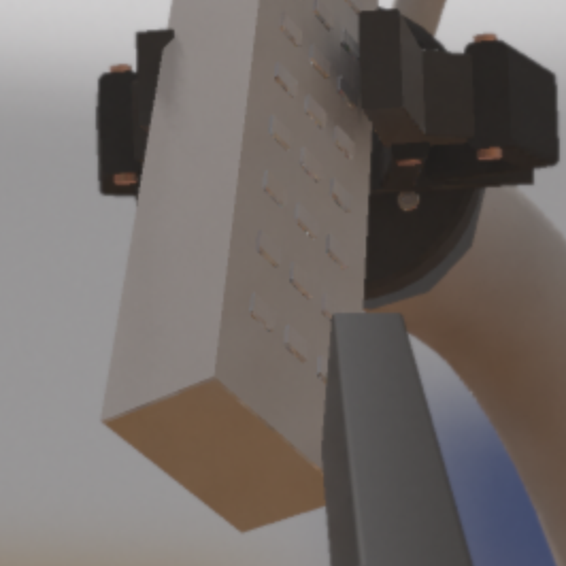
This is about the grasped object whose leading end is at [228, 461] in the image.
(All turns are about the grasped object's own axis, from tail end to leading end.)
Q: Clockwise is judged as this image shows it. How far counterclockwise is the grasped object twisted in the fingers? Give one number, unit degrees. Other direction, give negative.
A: 28

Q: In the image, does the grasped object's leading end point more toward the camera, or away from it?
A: Toward

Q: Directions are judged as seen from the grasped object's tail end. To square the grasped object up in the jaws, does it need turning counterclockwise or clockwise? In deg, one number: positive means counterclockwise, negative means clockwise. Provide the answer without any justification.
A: 28
